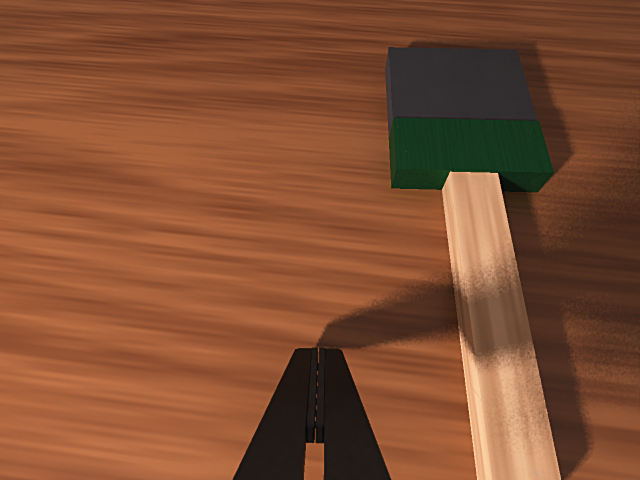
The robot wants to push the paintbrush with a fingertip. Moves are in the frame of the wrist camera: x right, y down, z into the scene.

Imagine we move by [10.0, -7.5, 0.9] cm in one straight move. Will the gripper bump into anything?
No.
